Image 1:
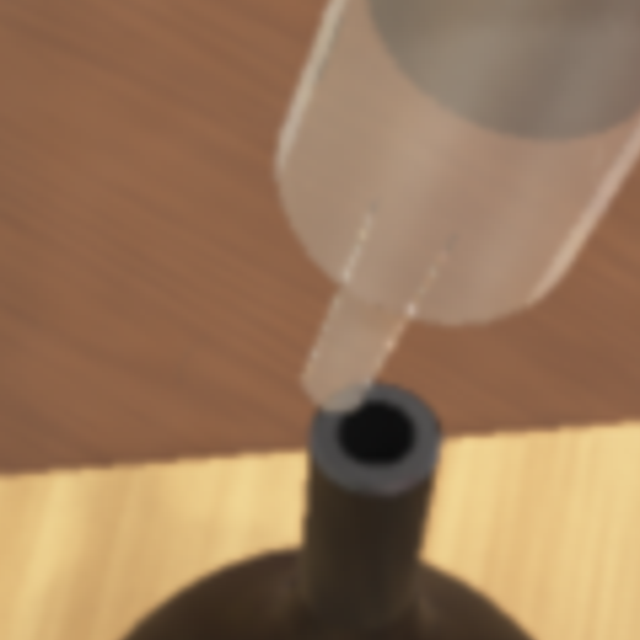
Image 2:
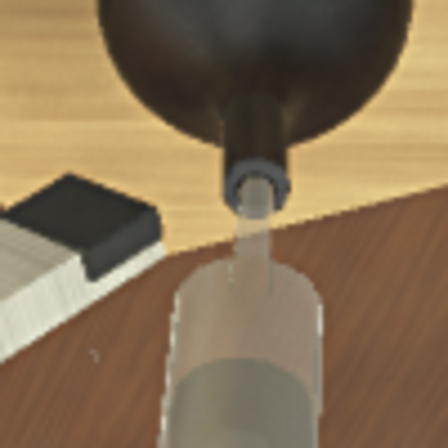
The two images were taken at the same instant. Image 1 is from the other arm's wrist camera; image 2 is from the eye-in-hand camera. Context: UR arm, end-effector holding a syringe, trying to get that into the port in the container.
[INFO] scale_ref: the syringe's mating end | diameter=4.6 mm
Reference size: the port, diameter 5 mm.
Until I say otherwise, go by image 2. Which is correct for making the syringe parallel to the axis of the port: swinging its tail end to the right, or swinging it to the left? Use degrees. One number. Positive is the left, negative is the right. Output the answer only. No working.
-3
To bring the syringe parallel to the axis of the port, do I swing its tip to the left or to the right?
left
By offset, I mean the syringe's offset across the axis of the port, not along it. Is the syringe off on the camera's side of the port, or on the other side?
the camera's side
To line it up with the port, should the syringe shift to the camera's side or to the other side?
the other side
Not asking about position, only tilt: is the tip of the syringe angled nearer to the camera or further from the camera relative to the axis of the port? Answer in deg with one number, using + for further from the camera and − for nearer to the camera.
-12
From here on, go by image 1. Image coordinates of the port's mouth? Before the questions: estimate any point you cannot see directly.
(376, 433)
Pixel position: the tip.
(333, 384)
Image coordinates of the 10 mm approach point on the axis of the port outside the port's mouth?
(389, 334)
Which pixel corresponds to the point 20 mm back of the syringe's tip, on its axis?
(432, 184)
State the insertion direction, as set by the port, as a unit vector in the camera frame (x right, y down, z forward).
[0.00, 0.41, 0.91]
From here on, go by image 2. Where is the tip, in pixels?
(256, 188)
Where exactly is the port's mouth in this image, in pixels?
(255, 191)
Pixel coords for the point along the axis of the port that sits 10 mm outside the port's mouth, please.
(256, 235)
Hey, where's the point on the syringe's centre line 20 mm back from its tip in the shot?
(248, 311)
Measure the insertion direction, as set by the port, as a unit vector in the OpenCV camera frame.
[0.01, -0.58, 0.82]
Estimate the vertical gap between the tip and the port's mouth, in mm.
4.3
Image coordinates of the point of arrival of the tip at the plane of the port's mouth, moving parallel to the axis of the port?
(256, 169)
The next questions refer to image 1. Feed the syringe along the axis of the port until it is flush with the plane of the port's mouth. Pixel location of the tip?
(329, 425)
